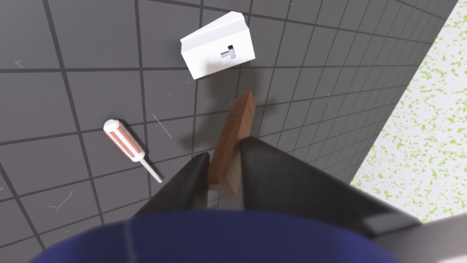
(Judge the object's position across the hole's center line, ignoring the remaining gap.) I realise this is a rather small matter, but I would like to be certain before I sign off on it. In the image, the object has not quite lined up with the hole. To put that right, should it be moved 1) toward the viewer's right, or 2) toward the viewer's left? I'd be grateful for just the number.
2
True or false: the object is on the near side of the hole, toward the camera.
True
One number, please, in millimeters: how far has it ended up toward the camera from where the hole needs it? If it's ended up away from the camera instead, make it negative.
+2.8 mm
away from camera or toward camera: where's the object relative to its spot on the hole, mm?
toward camera, 2.8 mm
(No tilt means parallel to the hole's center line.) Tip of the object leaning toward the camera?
No
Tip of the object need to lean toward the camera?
Yes
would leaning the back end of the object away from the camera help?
yes
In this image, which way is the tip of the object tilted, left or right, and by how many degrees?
Right, 18 degrees
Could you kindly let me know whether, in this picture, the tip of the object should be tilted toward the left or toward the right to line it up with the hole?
The tip should be tilted toward the left.
